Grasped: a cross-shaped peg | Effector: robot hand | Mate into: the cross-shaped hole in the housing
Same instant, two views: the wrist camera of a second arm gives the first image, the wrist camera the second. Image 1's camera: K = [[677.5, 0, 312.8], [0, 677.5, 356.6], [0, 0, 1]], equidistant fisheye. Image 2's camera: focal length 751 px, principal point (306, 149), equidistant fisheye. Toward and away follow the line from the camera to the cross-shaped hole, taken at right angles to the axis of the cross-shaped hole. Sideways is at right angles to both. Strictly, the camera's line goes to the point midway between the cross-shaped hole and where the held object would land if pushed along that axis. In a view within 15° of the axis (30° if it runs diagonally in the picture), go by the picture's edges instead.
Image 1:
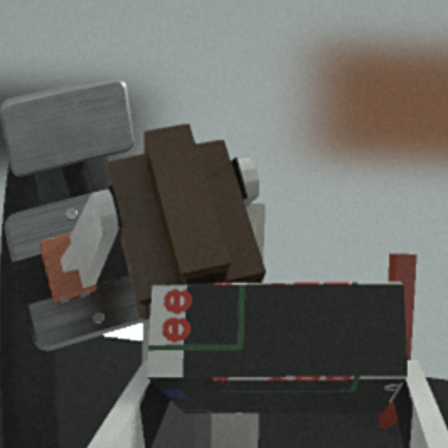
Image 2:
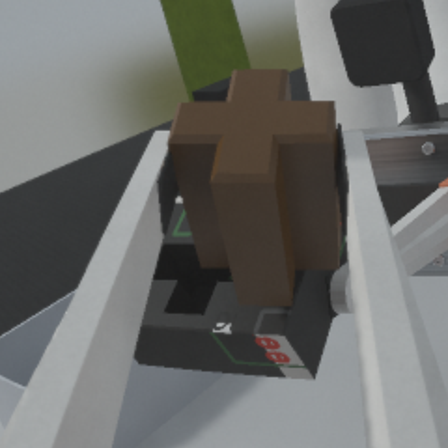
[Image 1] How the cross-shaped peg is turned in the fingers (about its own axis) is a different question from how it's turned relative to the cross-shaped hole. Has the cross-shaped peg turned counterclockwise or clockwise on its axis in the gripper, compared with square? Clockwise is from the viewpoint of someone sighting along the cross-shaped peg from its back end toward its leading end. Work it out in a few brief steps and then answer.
Across its leading end, its midline runs from (145, 313) to (259, 286)
Square in the fingers, that would run from (145, 311) to (259, 288)
So it's rolled about 4° clockwise
Final answer: clockwise

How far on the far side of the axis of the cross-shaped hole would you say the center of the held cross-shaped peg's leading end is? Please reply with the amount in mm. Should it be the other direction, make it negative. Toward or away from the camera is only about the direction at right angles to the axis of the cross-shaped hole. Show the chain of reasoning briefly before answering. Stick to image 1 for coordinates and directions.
Image 1: leading end at (203, 299), cross-shaped hole at (289, 316)
Image 2: leading end at (272, 251), cross-shaped hole at (205, 261)
Let g be the gap along the axis, d the offset away from image 1's camera, and s the offset to the right in image 1
s ≈ -20.7 mm
In image 1 it looks 4.1 mm out along the axis: 0.95 g - 0.3 d - 0.02 s = 4.1
In image 2 it looks 13.7 mm across the axis (right is positive): -0.67 d - 0.74 s = 13.7
Solving: g = 4.6 mm, d = 2.4 mm
Final answer: 2.4

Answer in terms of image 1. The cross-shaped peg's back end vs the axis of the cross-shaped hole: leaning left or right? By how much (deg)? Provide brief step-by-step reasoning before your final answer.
Leading end at (203, 299)
30 mm back along its center line: (174, 194)
If it were straight, that would be at (209, 189)
The difference has a component of 34.8 px left
At about 3.88 px/mm, that's 34.8 / 3.88 = 9.0 mm
Its back end leans asin(9.0 / 30) = 17° that way, so its leading end points right
Final answer: left, 17°

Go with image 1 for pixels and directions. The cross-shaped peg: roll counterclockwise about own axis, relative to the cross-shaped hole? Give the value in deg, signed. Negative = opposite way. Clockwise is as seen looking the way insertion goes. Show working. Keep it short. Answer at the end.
Across its leading end, its midline runs from (145, 313) to (259, 286)
Matched to the cross-shaped hole, that would run from (146, 317) to (260, 282)
So it's rolled about 12° counterclockwise
Final answer: 12

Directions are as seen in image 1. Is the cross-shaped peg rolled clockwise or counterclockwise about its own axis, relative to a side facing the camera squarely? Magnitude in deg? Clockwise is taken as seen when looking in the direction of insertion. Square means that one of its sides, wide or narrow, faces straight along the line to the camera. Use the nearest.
counterclockwise, 9°

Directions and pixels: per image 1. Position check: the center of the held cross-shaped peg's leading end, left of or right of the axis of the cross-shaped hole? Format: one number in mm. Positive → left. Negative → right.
20.7

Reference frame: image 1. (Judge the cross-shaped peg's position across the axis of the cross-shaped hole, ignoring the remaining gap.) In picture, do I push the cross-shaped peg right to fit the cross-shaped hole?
Yes
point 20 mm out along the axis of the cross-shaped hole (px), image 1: (290, 239)
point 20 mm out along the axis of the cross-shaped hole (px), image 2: (167, 207)
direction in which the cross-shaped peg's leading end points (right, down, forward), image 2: [0.06, 0.71, 0.71]
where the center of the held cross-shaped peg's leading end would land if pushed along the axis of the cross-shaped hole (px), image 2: (279, 264)
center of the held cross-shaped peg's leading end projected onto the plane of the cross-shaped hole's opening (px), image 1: (202, 318)
